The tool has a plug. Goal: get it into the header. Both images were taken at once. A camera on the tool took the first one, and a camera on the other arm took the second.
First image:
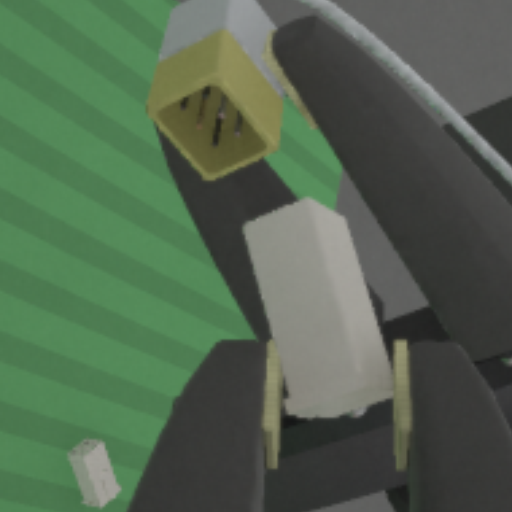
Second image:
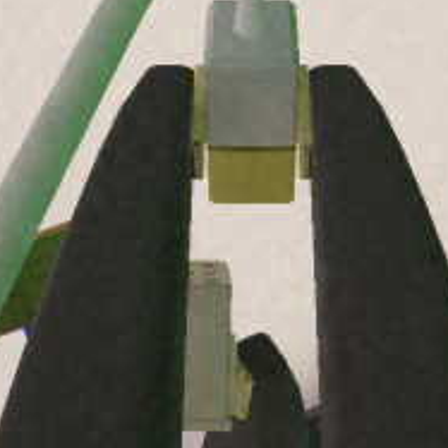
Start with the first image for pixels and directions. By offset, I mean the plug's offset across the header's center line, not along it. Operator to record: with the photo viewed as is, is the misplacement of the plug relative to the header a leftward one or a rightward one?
Rightward

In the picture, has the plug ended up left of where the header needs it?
No

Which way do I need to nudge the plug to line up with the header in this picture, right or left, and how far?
Left, 14 mm

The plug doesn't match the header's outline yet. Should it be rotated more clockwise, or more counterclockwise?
It should be rotated more counterclockwise.

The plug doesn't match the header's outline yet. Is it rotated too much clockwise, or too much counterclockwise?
It's rotated too much clockwise.

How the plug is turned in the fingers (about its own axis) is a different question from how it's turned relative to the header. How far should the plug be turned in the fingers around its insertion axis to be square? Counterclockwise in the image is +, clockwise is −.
-22°

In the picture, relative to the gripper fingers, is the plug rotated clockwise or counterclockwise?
It's rotated counterclockwise.

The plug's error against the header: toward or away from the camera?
Away

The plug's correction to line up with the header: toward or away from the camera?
Toward

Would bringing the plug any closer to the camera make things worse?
No

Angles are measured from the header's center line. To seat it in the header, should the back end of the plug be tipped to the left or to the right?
left

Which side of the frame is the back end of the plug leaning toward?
Right

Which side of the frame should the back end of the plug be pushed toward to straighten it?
Left

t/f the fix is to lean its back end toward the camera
true

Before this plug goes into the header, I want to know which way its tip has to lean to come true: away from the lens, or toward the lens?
Away from the lens
